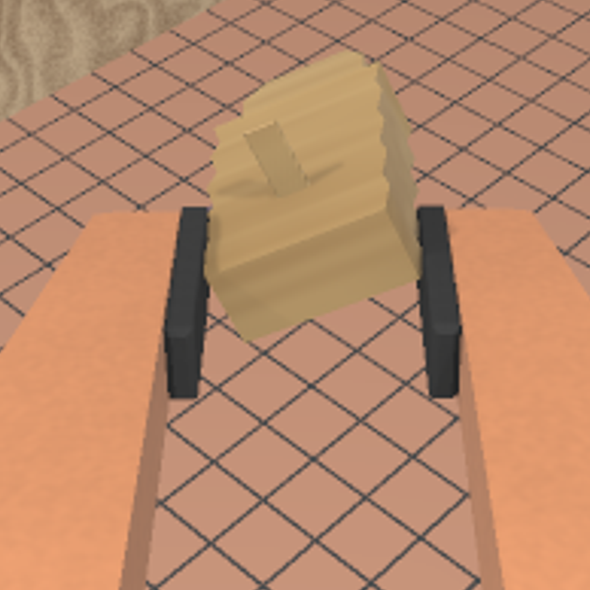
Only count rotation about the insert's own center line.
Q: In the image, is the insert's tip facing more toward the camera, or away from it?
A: Away
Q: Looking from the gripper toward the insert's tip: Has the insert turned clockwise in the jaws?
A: No
